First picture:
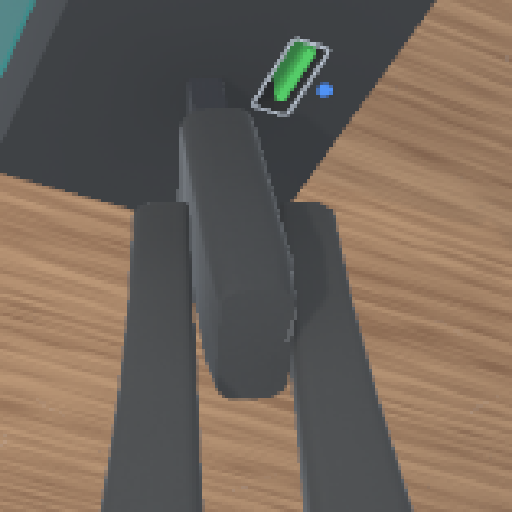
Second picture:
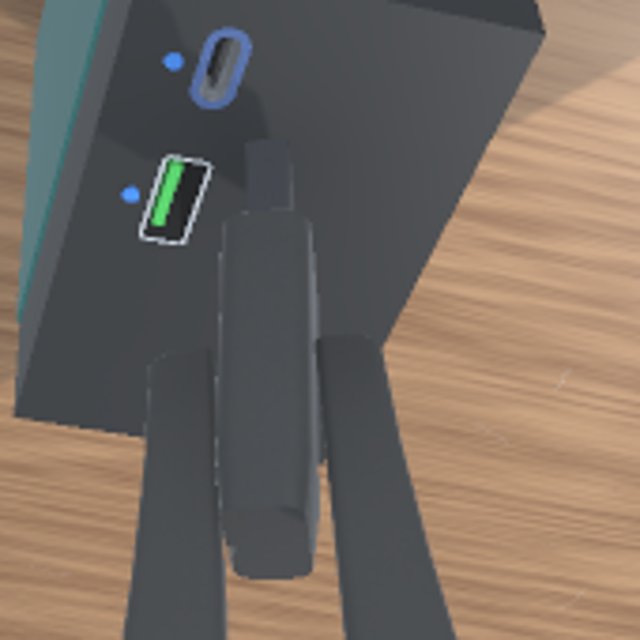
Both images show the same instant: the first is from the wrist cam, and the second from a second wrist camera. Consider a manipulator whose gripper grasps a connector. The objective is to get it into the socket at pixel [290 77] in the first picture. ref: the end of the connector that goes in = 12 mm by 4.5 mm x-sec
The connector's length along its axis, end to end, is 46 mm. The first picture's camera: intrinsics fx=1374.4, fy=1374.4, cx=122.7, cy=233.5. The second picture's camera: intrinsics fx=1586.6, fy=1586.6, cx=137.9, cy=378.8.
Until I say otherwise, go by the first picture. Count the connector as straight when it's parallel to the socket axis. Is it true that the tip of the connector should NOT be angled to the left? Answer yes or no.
yes
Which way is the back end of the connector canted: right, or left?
It's canted right.
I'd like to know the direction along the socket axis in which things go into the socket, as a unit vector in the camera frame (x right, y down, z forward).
[0.00, -0.74, 0.67]
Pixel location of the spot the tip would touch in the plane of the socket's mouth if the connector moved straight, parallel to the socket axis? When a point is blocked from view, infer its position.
(202, 103)
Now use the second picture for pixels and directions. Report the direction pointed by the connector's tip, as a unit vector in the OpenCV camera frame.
[0.05, -0.85, 0.53]
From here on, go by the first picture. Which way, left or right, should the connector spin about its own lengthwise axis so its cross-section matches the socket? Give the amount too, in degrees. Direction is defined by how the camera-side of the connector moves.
right, 22 degrees
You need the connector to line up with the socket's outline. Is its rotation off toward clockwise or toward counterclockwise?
It's off toward counterclockwise.
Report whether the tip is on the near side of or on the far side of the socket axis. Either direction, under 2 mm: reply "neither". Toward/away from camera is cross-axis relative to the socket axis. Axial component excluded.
far side
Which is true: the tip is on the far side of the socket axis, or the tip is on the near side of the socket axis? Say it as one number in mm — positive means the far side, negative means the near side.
3.1
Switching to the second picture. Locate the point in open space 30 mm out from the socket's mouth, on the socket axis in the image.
(179, 393)
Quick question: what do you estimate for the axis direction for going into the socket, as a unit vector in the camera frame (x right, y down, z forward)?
[0.00, -0.74, 0.67]
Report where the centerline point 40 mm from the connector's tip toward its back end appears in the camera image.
(268, 486)
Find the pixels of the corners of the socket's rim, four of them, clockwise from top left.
(167, 157), (209, 165), (181, 242), (141, 235)
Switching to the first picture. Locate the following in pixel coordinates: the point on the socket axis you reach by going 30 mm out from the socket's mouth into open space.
(310, 244)
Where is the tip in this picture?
(203, 115)
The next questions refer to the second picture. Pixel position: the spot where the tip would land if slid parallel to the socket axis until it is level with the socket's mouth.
(270, 159)
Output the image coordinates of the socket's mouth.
(174, 201)
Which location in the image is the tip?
(271, 173)
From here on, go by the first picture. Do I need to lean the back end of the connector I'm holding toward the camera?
No.
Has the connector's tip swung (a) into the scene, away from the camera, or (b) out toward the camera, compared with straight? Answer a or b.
a
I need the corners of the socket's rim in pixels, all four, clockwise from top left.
(295, 39), (328, 50), (285, 114), (253, 104)
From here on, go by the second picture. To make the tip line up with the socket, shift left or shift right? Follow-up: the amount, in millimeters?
left, 11.3 mm
